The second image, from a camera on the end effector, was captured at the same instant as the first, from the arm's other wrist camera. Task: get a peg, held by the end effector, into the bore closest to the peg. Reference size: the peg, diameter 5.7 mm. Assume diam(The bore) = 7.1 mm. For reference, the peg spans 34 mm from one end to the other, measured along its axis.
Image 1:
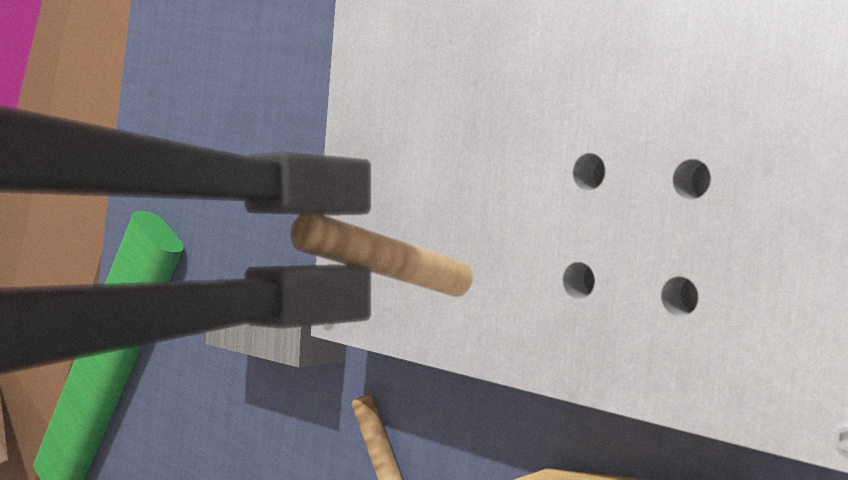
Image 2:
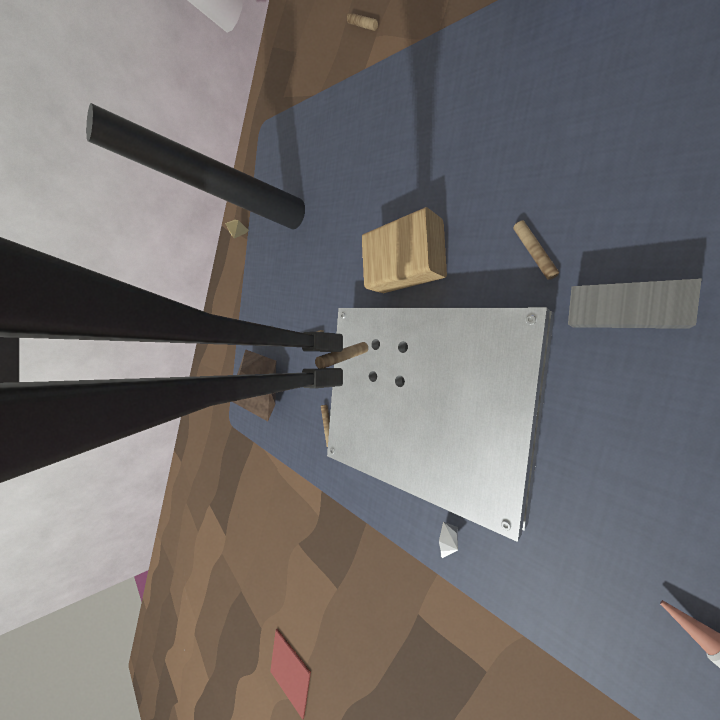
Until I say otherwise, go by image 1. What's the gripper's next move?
Tilt the peg's back end 14° toward the bottom of the picture and 2° nearer to the camera, pivoting on its tip. Move the peg 1.2 mm toward the bottom of the picture. Then push it straight in.
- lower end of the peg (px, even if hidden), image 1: (461, 280)
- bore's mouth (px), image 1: (578, 280)
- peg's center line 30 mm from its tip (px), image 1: (321, 236)
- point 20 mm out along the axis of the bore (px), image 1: (517, 284)
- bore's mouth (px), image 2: (402, 347)
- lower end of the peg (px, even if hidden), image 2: (364, 347)
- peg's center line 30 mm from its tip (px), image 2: (324, 361)
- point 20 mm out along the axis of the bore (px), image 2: (382, 345)
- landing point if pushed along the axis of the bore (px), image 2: (402, 349)
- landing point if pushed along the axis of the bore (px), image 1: (578, 274)
